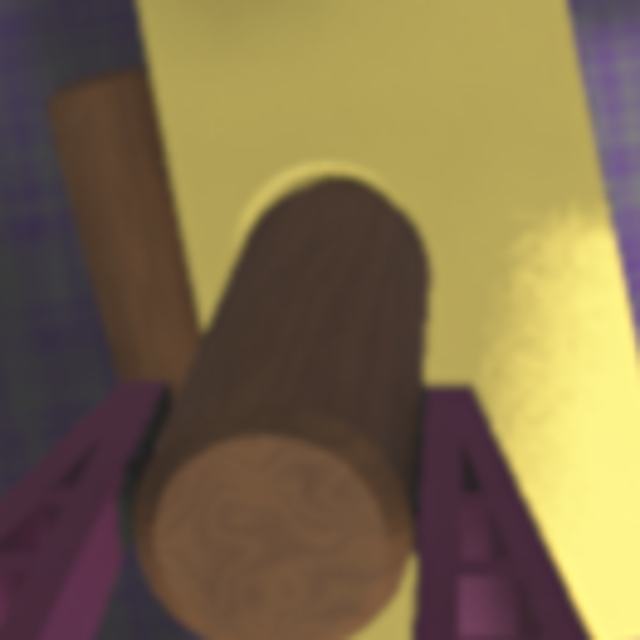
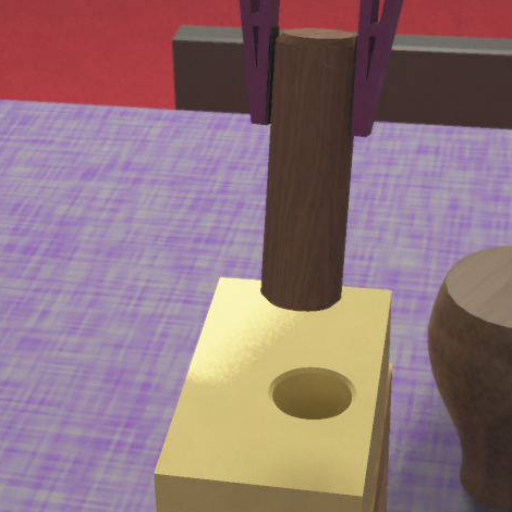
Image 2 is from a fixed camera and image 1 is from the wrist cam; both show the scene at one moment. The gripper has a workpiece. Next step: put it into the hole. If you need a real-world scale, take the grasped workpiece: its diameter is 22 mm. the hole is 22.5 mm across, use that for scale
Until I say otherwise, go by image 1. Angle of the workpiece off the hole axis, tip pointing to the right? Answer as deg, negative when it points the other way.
-1.0

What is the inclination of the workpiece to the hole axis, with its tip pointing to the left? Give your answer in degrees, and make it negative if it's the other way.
1.0

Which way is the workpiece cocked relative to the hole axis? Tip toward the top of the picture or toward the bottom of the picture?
up

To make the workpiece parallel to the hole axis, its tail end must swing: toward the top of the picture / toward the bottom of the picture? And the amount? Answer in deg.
14.5° up

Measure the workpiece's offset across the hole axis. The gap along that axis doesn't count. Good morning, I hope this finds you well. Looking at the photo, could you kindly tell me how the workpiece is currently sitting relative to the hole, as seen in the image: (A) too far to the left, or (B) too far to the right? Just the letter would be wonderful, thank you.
B

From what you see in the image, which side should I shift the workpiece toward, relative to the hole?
The left

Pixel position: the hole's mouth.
[328, 258]

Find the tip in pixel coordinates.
[335, 271]

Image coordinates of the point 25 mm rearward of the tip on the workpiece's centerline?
[318, 342]

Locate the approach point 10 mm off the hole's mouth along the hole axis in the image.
[320, 260]

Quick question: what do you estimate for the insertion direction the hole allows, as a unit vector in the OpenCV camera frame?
[0.02, -0.02, 1.00]

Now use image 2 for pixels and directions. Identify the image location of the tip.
[300, 300]

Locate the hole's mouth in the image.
[312, 392]

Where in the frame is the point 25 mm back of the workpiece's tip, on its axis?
[306, 213]

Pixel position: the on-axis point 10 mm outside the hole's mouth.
[312, 363]

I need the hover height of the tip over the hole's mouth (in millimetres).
30.1

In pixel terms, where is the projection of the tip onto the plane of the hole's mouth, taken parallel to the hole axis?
[300, 388]

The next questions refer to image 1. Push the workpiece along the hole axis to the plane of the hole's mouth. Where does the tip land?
[356, 262]

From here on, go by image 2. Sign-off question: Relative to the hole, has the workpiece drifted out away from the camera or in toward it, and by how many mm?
Out away from the camera, 1.7 mm

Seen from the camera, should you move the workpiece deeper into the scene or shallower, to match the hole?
Shallower
